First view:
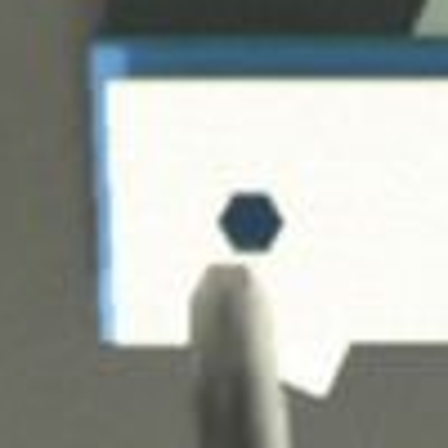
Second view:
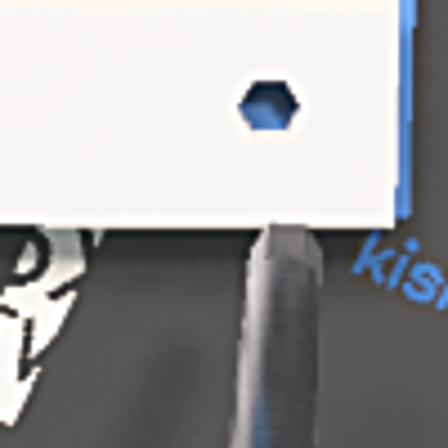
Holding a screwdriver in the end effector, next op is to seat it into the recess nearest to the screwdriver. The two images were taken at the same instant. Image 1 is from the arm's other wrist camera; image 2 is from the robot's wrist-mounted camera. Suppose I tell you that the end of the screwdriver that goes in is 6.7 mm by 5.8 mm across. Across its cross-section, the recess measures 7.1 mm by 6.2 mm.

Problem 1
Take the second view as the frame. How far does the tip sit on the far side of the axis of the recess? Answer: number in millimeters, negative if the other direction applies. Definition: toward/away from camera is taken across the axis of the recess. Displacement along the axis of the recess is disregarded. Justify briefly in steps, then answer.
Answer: The second view: tip at (286, 250), recess at (269, 108)
The first view: tip at (228, 295), recess at (250, 223)
Let g be the gap along the axis, d the offset away from the second view's camera, and s the offset to the right in the second view
s ≈ 1.2 mm
In the second view it looks 13.3 mm out along the axis: 0.33 g + 0.95 d - 0.01 s = 13.3
In the first view it looks 6.0 mm out along the axis: 0.21 g - 0.97 d + 0.12 s = 6.0
Solving: g = 35.6 mm, d = 1.7 mm
=> 1.7
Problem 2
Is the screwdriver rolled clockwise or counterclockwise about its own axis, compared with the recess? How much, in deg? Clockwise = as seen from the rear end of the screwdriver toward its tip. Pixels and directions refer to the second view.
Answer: 0°
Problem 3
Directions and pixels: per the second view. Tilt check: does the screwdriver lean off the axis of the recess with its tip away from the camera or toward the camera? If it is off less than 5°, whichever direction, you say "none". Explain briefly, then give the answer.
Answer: If it were straight, the screwdriver would be seen about 22° from end-on
It's seen about 21° from end-on
Its rear end leans 22 - 21 = 1° toward the camera, so its tip points away from the camera
=> none
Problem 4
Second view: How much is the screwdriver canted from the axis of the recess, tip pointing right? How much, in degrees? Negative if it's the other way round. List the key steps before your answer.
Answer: Tip at (286, 250)
30 mm back along its center line: (276, 381)
If it were straight, that would be at (292, 386)
The difference has a component of 15.9 px left
At about 12.07 px/mm, that's 15.9 / 12.07 = 1.3 mm
Its rear end leans asin(1.3 / 30) = 2° that way, so its tip points right
=> 2
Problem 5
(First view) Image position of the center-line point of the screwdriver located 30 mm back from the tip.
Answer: (237, 406)
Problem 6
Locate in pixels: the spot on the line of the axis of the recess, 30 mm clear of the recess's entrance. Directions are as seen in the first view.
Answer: (245, 300)
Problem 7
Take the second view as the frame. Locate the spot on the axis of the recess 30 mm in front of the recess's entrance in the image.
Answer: (272, 212)
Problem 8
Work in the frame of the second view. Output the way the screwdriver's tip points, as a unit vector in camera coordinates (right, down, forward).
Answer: [0.05, -0.27, 0.96]
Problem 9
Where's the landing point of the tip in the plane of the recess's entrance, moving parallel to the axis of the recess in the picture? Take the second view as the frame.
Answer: (281, 124)
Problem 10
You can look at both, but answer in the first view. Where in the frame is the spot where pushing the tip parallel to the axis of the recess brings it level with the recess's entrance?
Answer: (237, 204)
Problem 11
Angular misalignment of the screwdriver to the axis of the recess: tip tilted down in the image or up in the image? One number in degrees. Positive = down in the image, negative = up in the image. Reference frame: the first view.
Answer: -1
